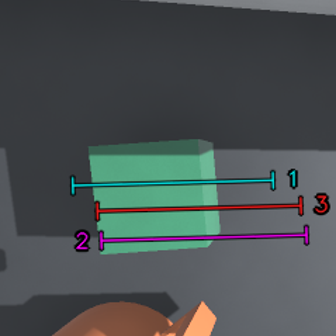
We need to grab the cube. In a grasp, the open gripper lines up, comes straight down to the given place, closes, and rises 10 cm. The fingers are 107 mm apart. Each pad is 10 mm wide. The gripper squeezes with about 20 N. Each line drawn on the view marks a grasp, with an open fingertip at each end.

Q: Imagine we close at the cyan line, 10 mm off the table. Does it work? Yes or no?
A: Yes
